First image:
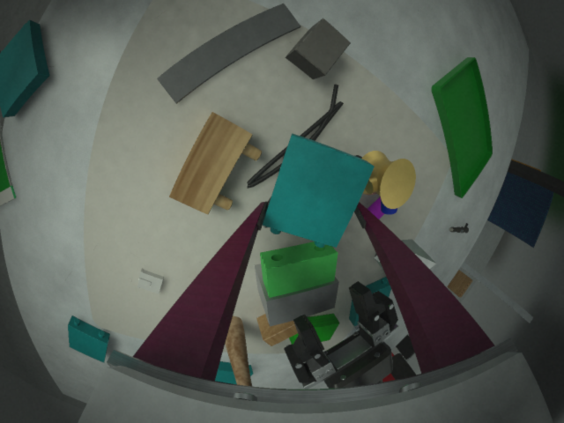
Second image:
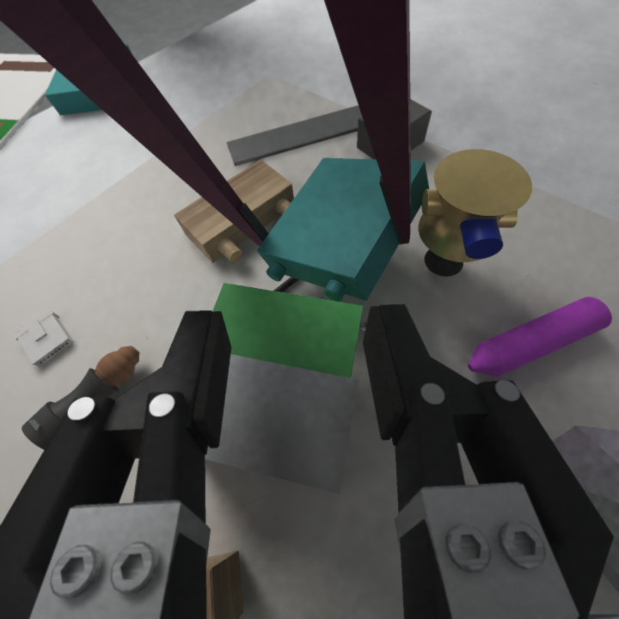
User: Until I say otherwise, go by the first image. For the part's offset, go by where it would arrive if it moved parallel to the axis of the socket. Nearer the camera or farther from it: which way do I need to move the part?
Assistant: Nearer the camera.

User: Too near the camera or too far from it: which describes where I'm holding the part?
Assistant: Too far from it.

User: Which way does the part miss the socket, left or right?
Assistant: left

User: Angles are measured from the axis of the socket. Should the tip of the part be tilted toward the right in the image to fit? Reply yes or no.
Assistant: yes

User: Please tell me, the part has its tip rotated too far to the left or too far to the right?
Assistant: Too far to the left.

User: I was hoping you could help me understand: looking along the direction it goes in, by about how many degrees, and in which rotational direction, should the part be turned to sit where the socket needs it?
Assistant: 20.5° counterclockwise
